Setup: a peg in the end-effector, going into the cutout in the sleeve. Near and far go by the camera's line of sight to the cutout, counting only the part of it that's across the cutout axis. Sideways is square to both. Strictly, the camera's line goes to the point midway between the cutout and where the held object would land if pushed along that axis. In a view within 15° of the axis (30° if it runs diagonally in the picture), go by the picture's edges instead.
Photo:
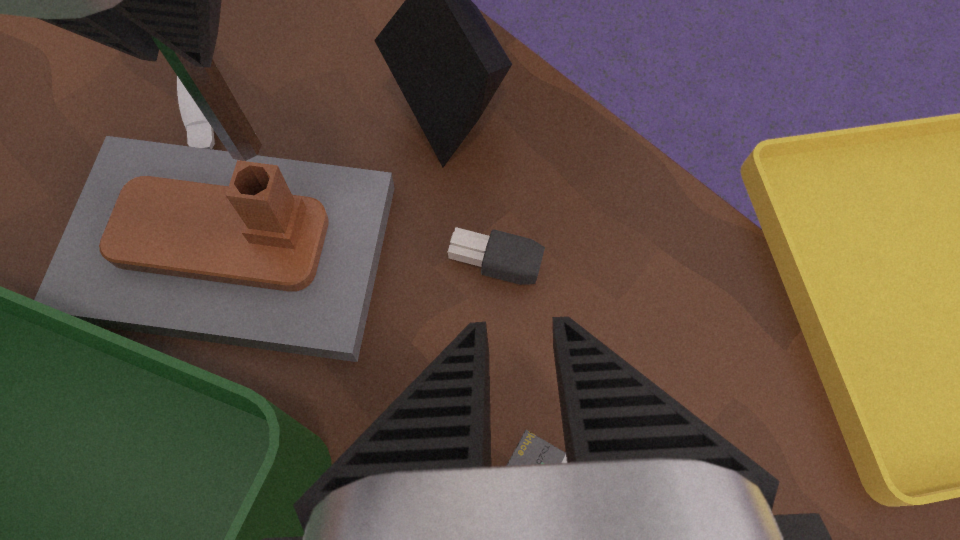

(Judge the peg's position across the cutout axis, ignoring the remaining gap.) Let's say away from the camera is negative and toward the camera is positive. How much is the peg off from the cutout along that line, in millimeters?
-1.4 mm
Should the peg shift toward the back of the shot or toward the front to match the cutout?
Toward the front
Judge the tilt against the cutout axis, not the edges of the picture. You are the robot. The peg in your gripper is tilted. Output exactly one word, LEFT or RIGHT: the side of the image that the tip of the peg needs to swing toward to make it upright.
LEFT
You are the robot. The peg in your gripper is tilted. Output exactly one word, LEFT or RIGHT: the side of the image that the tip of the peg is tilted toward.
RIGHT
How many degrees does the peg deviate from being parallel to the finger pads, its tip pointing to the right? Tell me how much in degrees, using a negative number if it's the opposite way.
1
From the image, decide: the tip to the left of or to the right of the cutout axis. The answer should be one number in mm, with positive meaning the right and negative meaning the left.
3.3
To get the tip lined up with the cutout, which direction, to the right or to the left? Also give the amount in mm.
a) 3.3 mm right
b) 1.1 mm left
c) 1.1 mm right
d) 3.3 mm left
d
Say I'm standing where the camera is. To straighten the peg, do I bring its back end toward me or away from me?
Toward
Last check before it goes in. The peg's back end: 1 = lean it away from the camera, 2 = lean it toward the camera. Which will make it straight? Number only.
2
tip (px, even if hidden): (245, 148)
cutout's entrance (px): (252, 180)
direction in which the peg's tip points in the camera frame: [0.02, 0.40, 0.92]
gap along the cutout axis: 15.1 mm
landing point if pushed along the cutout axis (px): (259, 172)
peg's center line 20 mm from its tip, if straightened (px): (224, 109)
